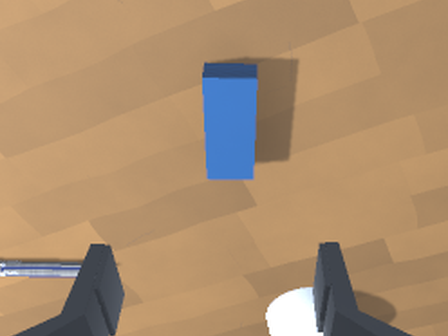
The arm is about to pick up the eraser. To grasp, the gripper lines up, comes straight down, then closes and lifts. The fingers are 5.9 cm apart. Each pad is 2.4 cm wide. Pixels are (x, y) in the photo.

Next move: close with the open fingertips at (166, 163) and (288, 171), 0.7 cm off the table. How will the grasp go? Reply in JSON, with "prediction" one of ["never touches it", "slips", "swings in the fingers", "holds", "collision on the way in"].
{"prediction": "holds"}
